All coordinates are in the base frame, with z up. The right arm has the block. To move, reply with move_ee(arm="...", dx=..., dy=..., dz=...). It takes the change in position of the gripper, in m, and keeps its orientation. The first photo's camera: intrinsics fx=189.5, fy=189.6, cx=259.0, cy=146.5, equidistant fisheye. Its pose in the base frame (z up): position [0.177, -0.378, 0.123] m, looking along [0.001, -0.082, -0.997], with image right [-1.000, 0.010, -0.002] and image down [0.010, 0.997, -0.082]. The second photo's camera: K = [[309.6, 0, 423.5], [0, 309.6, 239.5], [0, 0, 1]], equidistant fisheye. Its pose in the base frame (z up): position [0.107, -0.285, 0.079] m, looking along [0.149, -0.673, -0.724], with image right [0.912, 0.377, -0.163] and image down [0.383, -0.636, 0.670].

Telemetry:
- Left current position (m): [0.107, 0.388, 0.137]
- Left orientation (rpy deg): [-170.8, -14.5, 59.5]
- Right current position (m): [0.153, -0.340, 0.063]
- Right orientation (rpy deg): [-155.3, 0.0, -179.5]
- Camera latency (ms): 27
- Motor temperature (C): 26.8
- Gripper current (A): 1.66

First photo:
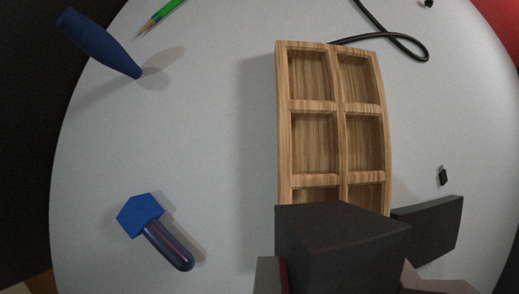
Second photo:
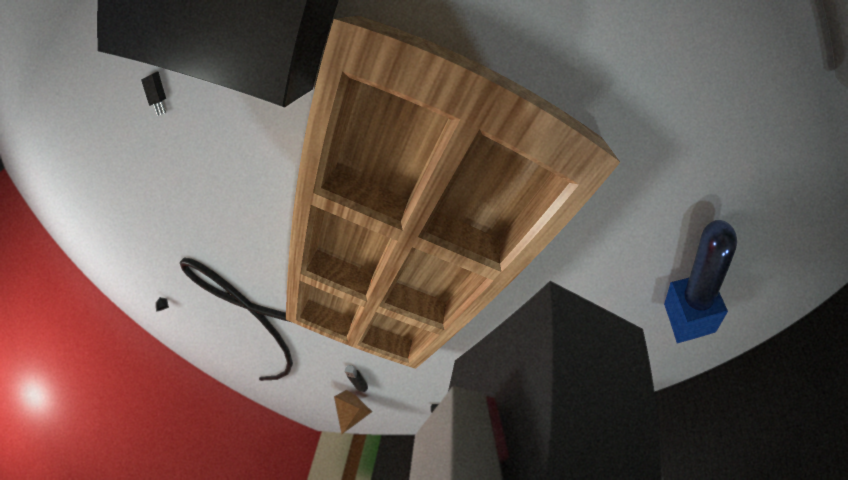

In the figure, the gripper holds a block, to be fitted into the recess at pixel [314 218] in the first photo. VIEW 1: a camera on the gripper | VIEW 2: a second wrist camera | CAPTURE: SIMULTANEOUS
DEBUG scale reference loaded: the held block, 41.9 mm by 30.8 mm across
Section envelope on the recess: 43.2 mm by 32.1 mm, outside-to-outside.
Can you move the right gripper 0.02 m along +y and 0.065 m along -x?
move_ee(arm="right", dx=-0.065, dy=0.020, dz=0.000)
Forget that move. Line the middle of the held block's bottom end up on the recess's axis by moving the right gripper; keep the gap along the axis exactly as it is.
move_ee(arm="right", dx=-0.017, dy=0.001, dz=0.000)
